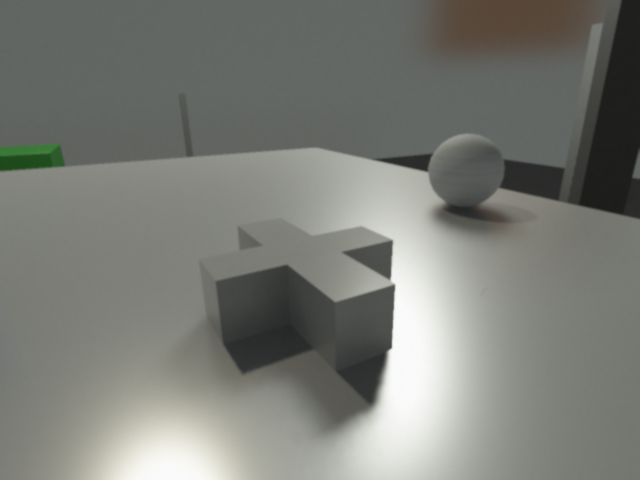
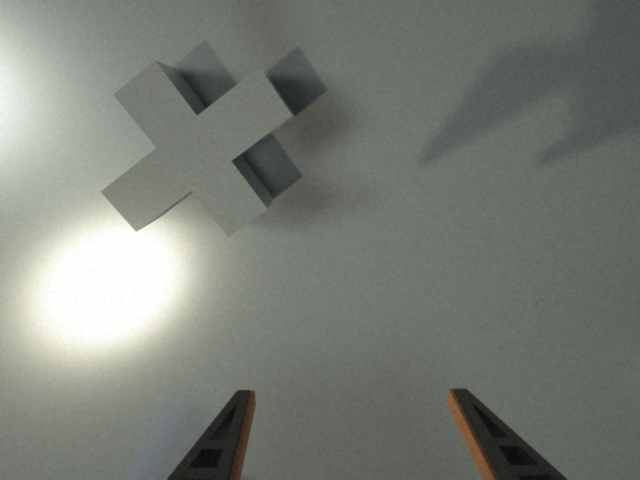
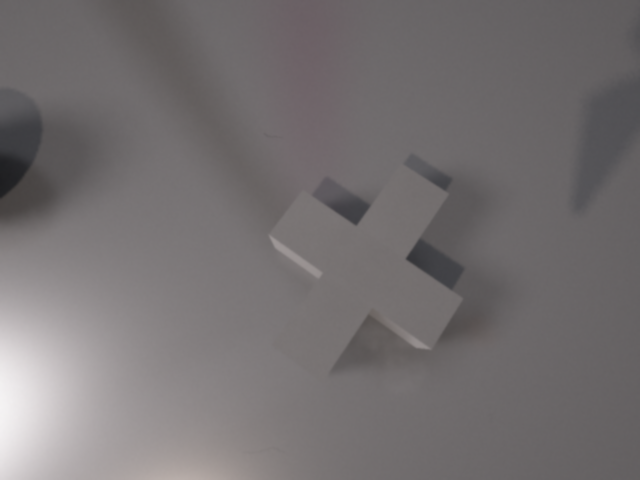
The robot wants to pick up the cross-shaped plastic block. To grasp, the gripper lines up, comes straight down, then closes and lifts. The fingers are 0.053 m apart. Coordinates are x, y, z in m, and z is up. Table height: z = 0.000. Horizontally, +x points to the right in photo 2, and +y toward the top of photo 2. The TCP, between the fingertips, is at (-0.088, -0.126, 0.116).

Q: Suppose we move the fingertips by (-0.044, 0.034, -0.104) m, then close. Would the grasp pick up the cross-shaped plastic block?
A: No

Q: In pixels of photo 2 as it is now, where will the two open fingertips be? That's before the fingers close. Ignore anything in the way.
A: (196, 201) and (301, 201)

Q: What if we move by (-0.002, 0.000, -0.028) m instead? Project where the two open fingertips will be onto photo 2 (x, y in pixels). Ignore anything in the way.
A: (260, 342) and (414, 341)

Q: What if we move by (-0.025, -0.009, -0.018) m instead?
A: (187, 385) and (350, 384)
